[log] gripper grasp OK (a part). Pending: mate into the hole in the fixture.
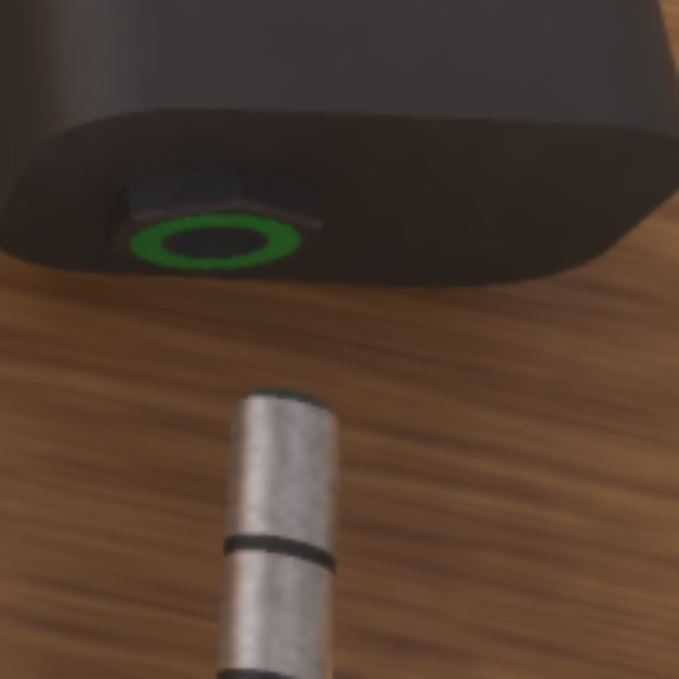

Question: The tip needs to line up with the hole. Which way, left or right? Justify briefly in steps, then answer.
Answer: Tip at [287, 400], hole at [214, 242]
Gap along the axis ≈ 9.8 mm
Pushed straight in, it lands at [263, 242]
Its miss has a component of 49.0 px right
Scale that way ≈ 16.15 px/mm
Offset = 49.0 / 16.15 = 3.0 mm
So: left
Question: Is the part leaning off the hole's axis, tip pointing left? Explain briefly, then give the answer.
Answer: Tip at [287, 400]
10 mm back along its center line: [279, 569]
If it were straight, that would be at [312, 574]
The difference has a component of 32.7 px left
At about 17.47 px/mm, that's 32.7 / 17.47 = 1.9 mm
Its back end leans asin(1.9 / 10) = 11° that way, so its tip points right
So: no
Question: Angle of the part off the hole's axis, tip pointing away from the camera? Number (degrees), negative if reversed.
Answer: 4
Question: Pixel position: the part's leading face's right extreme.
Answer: [325, 406]
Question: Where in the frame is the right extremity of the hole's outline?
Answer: [269, 239]
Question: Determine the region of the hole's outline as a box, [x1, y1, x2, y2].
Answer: [160, 224, 268, 258]
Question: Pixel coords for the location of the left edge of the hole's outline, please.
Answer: [160, 244]
